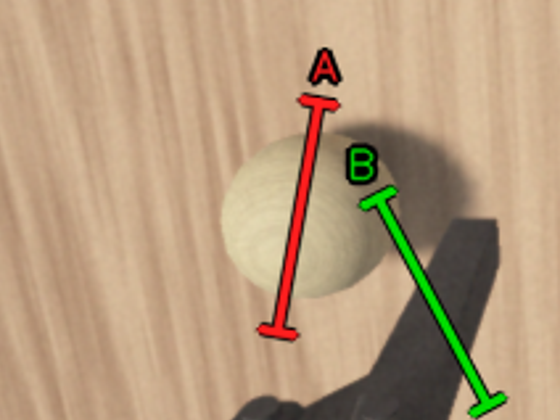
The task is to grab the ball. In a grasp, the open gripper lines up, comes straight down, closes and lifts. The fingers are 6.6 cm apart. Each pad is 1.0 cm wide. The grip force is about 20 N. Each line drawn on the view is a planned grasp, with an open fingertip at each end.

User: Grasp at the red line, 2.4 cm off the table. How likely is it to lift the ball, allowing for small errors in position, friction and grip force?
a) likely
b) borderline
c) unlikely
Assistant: a
